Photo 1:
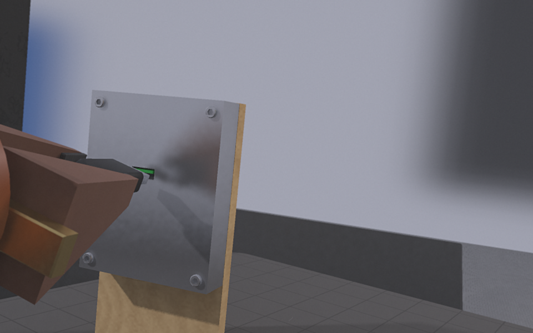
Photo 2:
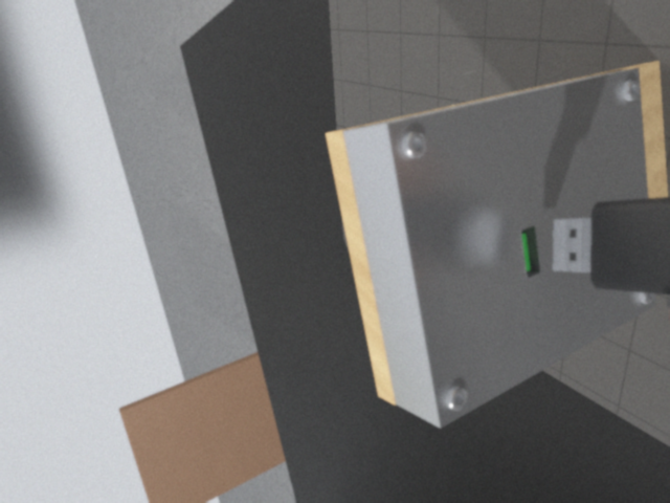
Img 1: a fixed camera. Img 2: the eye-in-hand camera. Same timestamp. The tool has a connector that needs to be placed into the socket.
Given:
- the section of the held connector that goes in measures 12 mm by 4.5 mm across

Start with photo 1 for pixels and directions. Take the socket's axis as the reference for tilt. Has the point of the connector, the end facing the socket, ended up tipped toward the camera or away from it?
Away from it
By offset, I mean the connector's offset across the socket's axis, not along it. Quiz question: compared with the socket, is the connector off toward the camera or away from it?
Toward it
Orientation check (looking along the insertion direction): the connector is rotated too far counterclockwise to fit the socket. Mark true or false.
False
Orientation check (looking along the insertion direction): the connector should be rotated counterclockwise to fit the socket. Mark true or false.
True
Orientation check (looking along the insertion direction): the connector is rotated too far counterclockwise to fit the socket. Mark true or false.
False
